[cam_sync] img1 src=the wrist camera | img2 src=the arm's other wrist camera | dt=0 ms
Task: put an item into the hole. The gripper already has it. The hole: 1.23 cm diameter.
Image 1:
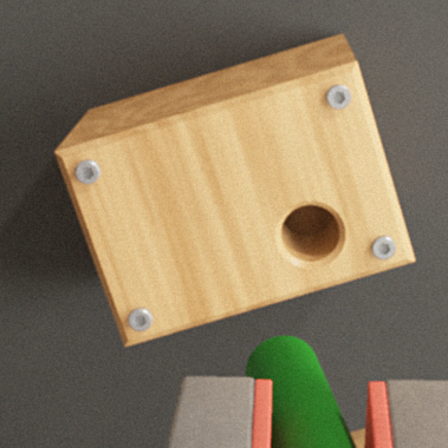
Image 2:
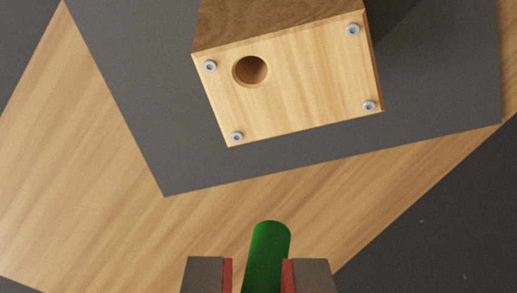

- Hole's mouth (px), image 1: (310, 234)
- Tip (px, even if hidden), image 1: (280, 366)
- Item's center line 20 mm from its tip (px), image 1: (304, 430)
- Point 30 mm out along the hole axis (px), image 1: (315, 282)
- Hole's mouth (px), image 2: (251, 71)
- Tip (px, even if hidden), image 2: (272, 230)
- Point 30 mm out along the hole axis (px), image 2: (250, 118)
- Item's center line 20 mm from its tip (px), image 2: (262, 288)
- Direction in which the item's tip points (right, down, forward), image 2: [0.14, -0.59, 0.80]
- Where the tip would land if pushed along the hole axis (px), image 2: (269, 81)
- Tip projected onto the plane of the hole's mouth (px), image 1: (278, 217)

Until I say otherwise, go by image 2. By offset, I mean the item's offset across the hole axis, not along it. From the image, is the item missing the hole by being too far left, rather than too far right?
No

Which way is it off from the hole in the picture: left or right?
Right

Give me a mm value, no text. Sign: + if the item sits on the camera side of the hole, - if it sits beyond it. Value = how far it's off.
-3.9

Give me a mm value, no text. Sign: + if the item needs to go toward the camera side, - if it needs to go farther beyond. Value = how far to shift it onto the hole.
3.9

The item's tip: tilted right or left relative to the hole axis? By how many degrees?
Right, 8°

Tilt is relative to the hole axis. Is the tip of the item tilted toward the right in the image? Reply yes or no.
yes

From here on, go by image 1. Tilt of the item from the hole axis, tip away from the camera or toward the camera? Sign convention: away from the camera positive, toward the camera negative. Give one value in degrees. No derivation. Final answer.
-1
